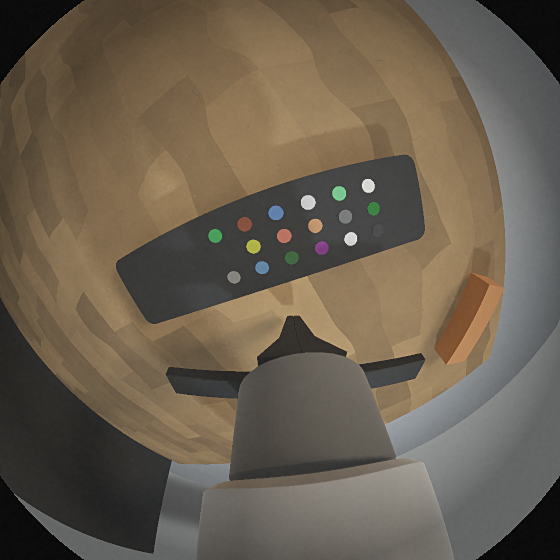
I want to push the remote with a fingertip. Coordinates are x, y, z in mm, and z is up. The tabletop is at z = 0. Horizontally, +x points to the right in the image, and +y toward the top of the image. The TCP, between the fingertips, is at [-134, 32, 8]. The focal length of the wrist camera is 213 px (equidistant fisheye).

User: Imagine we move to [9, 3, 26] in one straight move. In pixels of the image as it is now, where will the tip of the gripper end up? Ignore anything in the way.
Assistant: [453, 345]

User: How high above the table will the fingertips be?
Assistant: 26 mm

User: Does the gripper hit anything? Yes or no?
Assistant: No
